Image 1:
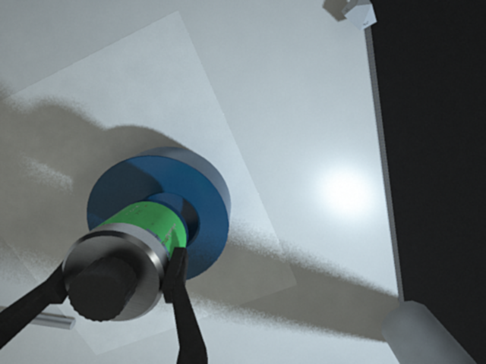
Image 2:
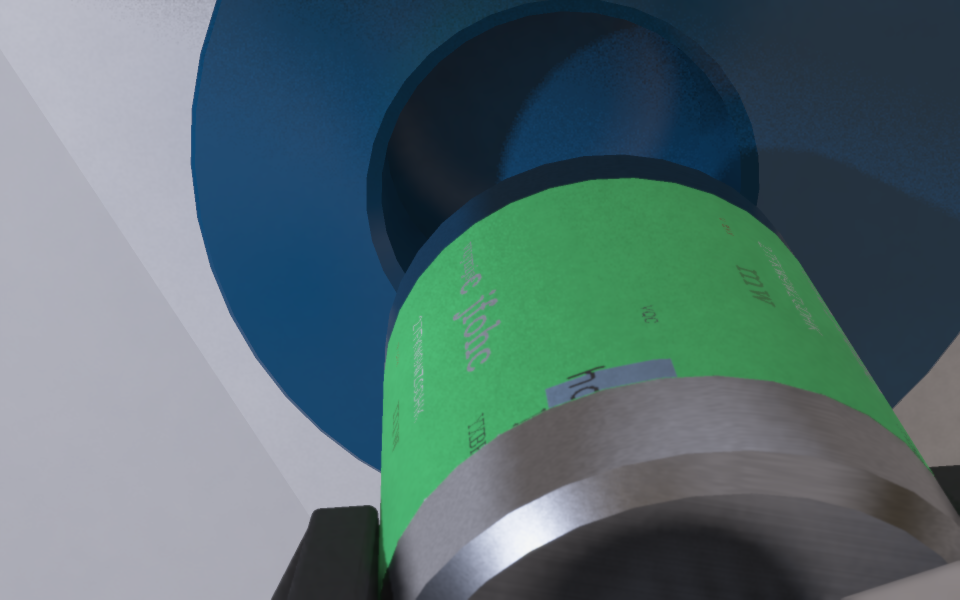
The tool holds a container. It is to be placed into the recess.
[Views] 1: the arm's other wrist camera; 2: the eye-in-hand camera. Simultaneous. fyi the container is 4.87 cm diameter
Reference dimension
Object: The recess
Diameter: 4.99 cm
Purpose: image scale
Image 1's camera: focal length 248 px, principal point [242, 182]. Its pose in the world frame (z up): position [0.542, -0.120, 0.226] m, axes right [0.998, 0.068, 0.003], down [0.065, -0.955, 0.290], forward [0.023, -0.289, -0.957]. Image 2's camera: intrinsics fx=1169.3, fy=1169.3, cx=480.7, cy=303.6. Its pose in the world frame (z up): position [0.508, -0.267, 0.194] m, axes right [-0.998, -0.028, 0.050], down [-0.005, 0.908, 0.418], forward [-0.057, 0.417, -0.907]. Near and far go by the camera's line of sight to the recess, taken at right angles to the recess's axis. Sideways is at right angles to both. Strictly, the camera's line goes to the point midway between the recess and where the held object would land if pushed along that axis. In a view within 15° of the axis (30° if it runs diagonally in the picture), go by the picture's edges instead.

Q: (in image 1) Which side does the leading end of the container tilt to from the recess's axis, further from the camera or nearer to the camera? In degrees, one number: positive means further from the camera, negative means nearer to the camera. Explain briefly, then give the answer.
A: Leading end at [153, 232]
50 mm back along its center line: [117, 273]
If it were straight, that would be at [118, 281]
The difference has a component of 5.7 px nearer to the camera
At about 1.68 px/mm, that's 5.7 / 1.68 = 3.4 mm
Its rear end leans asin(3.4 / 50) = 4° that way, so its leading end points further from the camera
Answer: 4

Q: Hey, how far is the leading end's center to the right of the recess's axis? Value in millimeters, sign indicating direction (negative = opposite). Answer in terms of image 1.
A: -4.4

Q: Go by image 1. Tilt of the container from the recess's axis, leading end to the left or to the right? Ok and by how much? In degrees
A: 3° right

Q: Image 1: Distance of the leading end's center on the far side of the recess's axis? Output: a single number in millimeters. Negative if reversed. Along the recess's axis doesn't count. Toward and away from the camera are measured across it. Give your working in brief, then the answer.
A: Image 1: leading end at [153, 232], recess at [167, 222]
Image 2: leading end at [594, 342], recess at [563, 198]
Let g be the gap along the axis, d the offset away from image 1's camera, and s the offset to the right in image 1
s ≈ -4.4 mm
In image 1 it looks 9.8 mm out along the axis: 0.51 g + 0.86 d + 0.02 s = 9.8
In image 2 it looks 17.0 mm out along the axis: 0.35 g - 0.57 d - 0.74 s = 17.0
Solving: g = 29.5 mm, d = -6.0 mm
Answer: -6.0
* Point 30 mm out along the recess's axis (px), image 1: [154, 242]
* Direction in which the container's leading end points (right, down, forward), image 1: [0.00, -0.21, 0.98]
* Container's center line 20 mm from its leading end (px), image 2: [622, 445]
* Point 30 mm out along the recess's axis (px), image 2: [593, 288]
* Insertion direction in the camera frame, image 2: [-0.05, -0.42, 0.91]
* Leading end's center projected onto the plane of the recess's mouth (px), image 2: [565, 248]
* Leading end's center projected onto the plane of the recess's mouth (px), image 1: [165, 214]
